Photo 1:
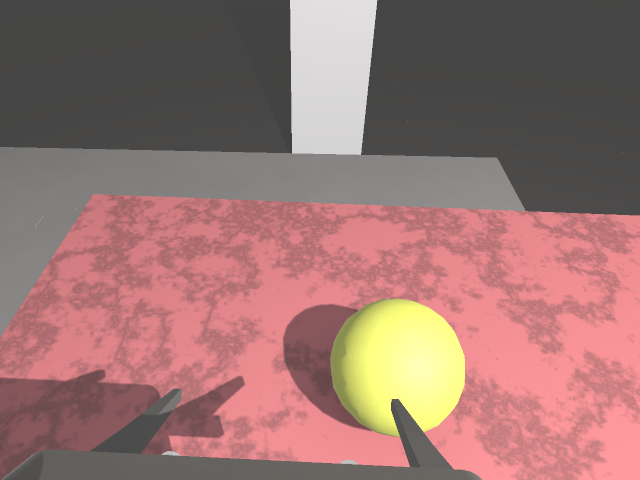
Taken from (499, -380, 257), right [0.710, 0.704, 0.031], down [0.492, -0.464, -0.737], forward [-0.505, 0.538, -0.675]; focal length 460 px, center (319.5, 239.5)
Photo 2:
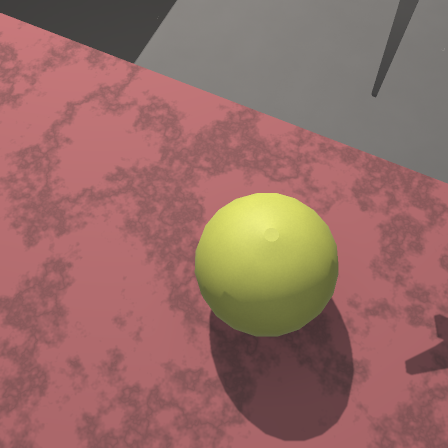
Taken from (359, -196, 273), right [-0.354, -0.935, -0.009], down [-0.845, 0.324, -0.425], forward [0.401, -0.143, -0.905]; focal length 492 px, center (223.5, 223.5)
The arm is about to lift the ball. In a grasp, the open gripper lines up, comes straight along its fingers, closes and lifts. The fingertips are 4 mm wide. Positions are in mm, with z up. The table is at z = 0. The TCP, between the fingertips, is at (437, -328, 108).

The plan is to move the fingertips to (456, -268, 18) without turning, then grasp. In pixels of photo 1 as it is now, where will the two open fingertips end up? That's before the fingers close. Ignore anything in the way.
(328, 431) and (466, 438)

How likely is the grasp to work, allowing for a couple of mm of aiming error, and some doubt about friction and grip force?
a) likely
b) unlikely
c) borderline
b
